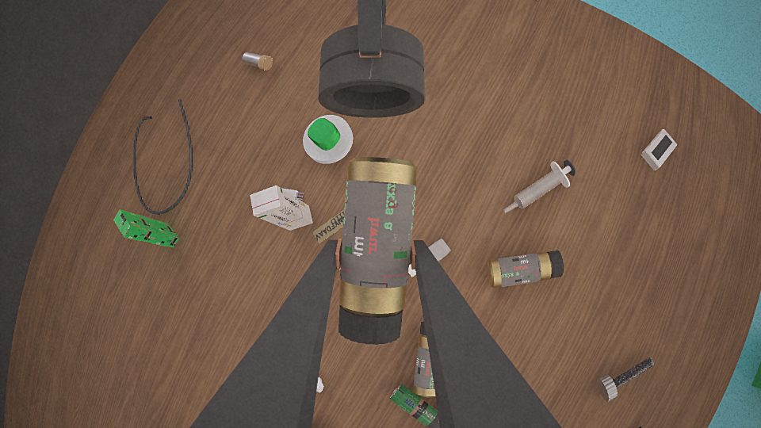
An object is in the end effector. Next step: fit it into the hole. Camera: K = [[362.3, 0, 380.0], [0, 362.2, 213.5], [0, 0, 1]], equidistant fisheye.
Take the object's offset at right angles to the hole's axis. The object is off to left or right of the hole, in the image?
Right
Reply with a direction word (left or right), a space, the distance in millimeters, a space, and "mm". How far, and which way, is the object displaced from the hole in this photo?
right 5 mm
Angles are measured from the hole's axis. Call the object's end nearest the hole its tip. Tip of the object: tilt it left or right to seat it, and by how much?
Left by 4°
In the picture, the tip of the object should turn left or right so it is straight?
left
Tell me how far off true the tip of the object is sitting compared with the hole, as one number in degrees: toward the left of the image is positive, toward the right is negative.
-4°
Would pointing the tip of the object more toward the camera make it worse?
Yes
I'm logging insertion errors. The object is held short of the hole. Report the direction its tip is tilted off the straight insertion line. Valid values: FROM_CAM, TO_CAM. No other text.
TO_CAM
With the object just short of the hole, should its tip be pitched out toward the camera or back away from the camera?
Back away from the camera
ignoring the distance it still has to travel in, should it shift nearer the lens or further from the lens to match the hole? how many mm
nearer the lens, 17 mm
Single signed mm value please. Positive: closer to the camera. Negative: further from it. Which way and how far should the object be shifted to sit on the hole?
17
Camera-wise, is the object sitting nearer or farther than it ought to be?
farther
